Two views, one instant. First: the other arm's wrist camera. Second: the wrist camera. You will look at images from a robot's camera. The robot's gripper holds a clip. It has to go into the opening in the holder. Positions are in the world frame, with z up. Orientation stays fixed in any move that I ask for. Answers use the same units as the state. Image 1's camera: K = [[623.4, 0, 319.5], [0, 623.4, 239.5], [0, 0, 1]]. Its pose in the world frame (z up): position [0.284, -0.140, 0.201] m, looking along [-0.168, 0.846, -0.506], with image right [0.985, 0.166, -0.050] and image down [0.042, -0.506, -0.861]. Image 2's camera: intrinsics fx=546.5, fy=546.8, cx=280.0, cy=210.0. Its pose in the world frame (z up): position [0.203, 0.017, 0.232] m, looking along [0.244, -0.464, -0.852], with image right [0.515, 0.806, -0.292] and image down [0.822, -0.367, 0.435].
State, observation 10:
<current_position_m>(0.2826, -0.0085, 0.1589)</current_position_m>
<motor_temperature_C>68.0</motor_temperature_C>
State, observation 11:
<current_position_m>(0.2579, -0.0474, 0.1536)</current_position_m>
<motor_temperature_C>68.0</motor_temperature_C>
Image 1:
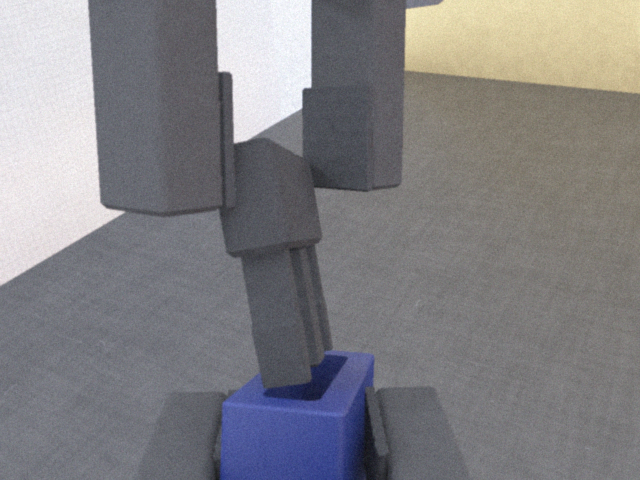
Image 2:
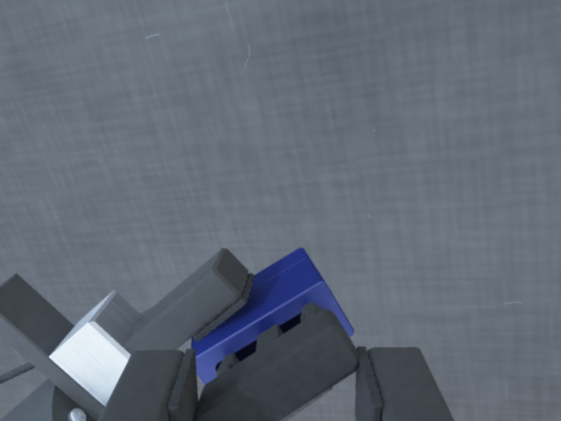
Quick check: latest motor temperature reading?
68.0 C
